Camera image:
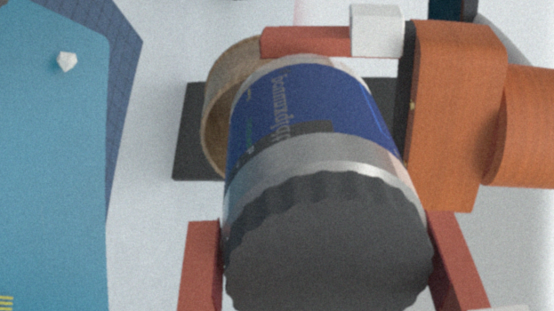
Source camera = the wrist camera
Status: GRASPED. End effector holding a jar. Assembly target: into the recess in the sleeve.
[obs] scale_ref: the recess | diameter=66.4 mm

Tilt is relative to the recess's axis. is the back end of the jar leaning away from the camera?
no
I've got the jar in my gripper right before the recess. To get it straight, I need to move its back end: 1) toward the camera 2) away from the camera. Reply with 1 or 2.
2
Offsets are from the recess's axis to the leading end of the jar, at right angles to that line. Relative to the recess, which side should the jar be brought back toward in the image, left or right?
Left
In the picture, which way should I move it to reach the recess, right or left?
left
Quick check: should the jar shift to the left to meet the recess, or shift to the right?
It should shift to the left.
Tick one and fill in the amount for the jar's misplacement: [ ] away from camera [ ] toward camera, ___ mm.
Toward camera, 9.6 mm
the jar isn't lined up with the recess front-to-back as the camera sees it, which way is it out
forward, toward the camera
